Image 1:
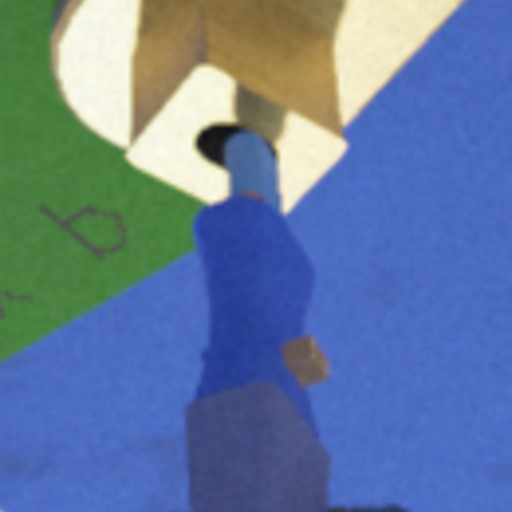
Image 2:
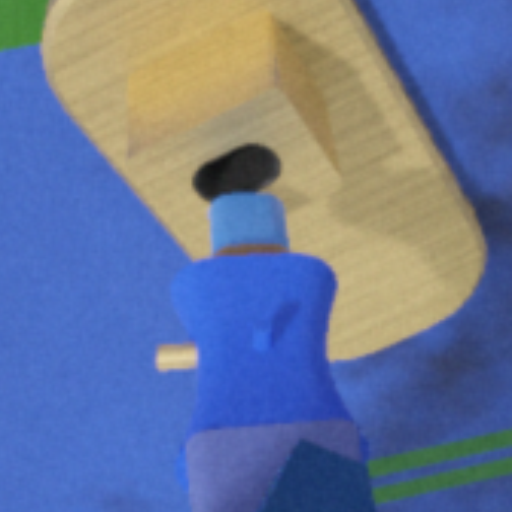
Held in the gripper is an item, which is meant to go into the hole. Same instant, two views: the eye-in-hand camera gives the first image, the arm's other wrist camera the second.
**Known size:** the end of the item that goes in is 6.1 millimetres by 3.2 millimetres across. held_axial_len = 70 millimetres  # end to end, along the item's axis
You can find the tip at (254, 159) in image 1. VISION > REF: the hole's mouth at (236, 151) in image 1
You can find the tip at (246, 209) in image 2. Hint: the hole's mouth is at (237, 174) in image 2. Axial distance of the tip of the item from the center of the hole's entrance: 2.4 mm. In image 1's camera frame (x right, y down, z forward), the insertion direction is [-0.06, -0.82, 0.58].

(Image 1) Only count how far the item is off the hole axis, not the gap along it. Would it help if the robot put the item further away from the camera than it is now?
Yes
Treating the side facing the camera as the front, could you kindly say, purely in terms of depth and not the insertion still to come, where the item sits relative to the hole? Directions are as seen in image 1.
In front of it
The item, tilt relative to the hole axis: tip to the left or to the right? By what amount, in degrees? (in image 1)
right, 1°
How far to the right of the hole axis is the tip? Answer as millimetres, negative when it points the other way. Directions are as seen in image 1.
+1.4
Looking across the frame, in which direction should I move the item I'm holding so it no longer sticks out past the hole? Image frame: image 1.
To the left.
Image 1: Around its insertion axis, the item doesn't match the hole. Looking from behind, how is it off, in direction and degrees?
Clockwise by 29°
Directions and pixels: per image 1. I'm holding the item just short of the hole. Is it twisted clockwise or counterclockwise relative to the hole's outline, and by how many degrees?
Clockwise, 29 degrees.
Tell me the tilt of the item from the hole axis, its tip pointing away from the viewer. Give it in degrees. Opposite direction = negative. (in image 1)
0
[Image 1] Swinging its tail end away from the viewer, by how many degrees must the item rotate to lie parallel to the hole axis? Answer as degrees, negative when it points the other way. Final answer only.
0
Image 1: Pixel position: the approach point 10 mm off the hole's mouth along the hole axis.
(240, 238)
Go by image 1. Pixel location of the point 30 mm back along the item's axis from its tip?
(259, 459)
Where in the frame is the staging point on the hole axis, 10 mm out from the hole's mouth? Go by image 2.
(244, 251)
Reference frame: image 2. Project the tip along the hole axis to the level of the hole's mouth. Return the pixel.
(245, 191)
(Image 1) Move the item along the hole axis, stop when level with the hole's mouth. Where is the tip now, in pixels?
(253, 138)
